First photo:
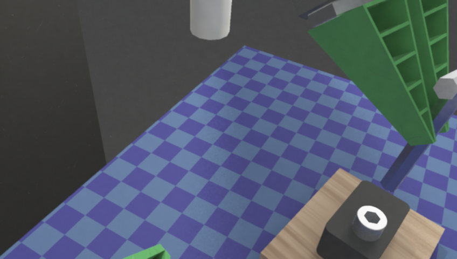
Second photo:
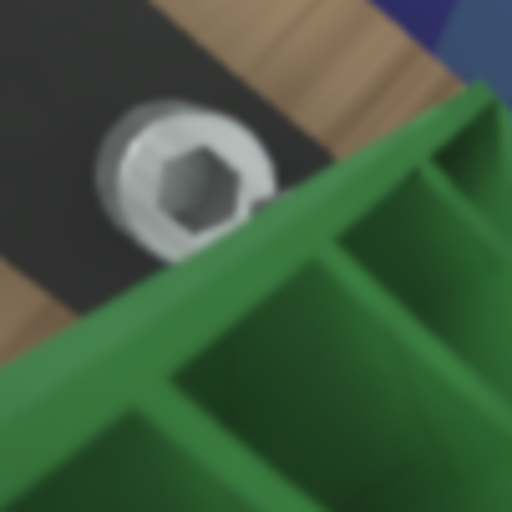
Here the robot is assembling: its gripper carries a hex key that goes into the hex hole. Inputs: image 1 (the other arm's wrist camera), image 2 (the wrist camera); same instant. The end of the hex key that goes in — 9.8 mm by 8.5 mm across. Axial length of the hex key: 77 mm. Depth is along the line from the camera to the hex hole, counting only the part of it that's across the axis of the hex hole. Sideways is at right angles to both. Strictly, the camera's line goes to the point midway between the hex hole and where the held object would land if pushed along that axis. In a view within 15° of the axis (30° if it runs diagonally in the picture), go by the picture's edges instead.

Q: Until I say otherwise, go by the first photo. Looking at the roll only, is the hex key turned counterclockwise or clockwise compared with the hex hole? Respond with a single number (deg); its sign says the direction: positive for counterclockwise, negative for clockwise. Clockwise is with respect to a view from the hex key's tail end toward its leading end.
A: -8
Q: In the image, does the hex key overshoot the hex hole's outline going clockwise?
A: Yes.
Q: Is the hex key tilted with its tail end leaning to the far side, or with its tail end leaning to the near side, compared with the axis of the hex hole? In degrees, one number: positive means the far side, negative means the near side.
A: 7
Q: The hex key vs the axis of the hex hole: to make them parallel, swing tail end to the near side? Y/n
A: Yes
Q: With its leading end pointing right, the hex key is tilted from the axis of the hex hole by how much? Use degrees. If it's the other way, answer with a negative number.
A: -7
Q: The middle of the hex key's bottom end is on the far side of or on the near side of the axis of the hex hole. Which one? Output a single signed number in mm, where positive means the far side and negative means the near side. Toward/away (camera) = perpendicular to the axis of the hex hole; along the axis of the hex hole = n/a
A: 0.0
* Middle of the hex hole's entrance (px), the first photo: [372, 217]
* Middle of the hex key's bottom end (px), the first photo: [387, 186]
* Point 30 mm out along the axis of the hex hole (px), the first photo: [389, 184]
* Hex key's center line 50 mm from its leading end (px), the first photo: [438, 116]
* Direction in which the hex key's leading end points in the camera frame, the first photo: [-0.24, 0.76, 0.60]
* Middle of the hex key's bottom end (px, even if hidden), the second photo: [289, 237]
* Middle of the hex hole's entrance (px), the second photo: [199, 190]
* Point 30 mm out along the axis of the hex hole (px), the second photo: [297, 241]
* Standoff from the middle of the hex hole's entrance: 28.0 mm
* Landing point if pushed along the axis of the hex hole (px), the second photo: [199, 190]
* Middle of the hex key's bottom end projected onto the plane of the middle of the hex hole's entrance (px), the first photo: [372, 217]
